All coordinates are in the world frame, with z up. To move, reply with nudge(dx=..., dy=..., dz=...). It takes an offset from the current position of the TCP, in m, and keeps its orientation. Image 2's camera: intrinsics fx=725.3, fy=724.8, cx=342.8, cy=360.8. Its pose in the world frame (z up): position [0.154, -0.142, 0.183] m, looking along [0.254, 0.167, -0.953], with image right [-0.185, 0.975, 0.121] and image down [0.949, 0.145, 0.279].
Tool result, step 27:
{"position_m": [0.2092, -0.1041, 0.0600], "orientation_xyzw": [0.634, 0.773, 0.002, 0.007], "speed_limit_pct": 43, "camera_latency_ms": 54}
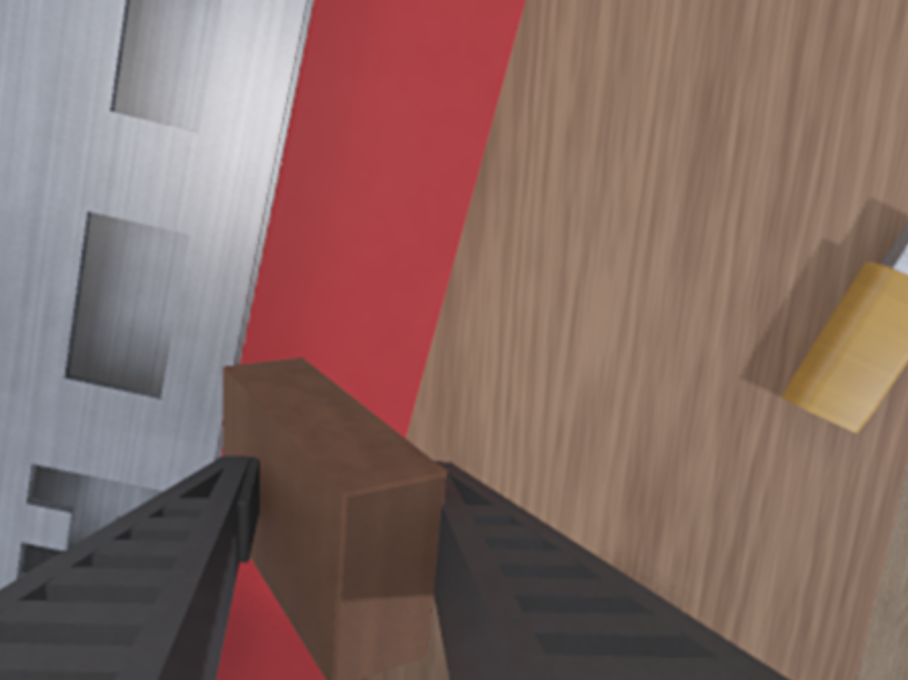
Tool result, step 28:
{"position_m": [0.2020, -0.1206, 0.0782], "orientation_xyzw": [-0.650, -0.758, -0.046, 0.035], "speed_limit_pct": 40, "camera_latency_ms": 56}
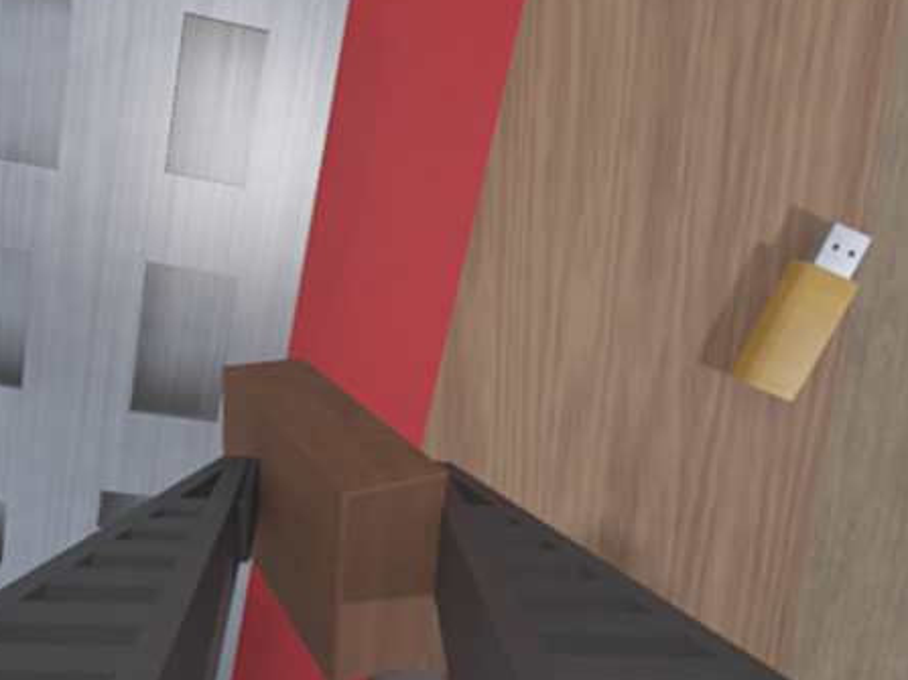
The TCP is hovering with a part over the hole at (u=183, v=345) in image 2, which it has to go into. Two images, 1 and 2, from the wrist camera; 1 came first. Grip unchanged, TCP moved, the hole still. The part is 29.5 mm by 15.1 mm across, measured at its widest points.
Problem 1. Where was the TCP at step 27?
[0.2092, -0.1041, 0.0600]
